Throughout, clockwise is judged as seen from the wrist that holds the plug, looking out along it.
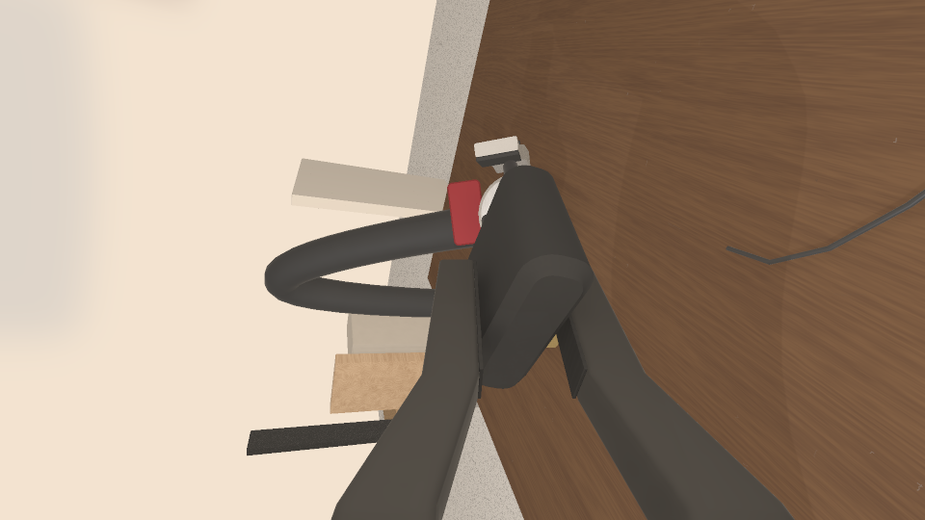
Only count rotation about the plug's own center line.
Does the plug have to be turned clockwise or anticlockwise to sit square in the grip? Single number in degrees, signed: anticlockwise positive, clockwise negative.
16
